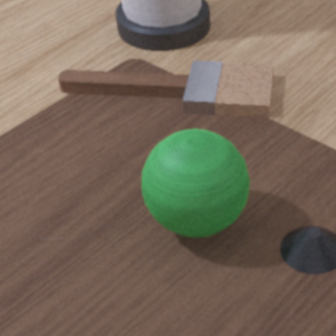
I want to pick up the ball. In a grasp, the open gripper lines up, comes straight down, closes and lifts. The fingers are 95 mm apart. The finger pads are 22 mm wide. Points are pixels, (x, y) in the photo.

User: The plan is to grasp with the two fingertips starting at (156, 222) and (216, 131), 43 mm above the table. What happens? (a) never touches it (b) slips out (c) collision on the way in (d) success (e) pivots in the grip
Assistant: d
